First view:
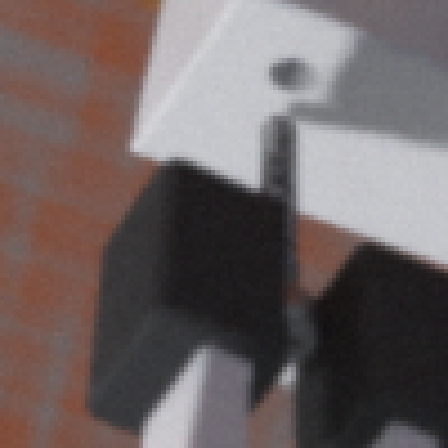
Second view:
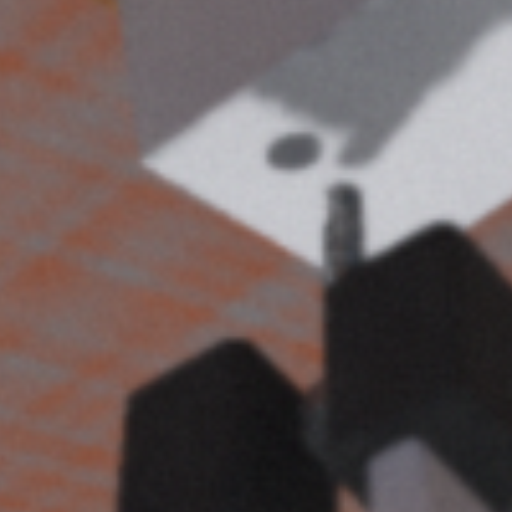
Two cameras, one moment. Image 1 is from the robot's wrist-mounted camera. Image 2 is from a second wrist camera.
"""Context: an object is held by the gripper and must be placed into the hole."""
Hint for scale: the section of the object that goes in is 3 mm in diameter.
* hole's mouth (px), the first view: (294, 76)
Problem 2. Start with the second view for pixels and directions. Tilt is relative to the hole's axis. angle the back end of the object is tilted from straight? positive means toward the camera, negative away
+14.3°
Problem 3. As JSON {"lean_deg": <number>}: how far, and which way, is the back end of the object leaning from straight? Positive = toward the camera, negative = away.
{"lean_deg": 14.3}
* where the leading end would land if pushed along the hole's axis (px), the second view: (336, 169)
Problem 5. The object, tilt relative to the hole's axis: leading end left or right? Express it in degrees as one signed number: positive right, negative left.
7.7
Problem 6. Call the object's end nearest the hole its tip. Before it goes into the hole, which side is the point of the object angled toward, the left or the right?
It's angled toward the right.
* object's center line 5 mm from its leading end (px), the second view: (343, 244)
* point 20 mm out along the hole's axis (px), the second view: (348, 398)
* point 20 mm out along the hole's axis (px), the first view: (260, 296)
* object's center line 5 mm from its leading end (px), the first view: (278, 169)
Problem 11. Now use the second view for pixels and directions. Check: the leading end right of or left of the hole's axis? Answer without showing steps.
right
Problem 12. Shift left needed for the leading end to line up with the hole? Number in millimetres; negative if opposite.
3
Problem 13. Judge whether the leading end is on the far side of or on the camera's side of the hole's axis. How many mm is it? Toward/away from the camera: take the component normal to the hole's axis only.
far side, 3 mm
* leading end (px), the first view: (278, 128)
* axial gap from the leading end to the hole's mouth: 2 mm
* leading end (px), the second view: (342, 196)
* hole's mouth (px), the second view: (295, 151)
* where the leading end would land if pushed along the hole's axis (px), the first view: (282, 104)
